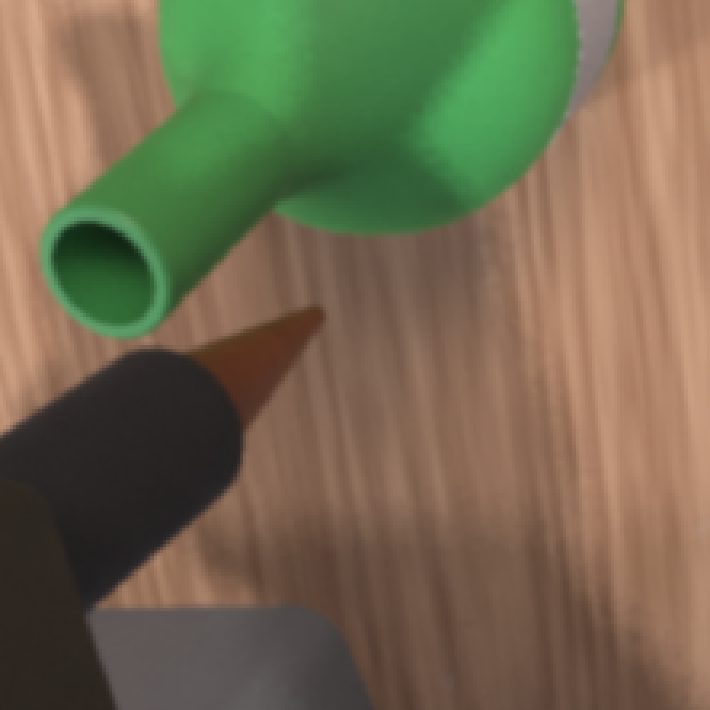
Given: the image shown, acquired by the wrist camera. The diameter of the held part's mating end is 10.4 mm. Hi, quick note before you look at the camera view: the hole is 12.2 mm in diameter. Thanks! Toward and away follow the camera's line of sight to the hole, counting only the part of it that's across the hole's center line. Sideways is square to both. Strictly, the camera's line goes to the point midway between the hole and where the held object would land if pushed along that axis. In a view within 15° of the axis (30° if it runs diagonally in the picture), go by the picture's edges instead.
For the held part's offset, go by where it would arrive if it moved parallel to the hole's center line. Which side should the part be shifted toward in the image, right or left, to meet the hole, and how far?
Left, 18 mm
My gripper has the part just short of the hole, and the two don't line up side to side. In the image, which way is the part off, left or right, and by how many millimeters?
Right, 18 mm
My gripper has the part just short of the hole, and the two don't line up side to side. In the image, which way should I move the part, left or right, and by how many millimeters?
Left, 18 mm
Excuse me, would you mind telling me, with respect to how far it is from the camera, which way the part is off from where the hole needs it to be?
Too near the camera
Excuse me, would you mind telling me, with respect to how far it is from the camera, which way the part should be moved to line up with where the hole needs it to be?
Farther from the camera
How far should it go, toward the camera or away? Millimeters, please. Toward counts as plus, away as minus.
-17 mm
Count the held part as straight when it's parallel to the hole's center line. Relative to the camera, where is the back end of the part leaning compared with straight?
Toward the camera
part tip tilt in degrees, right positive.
7
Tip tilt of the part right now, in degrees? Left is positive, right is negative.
-7°
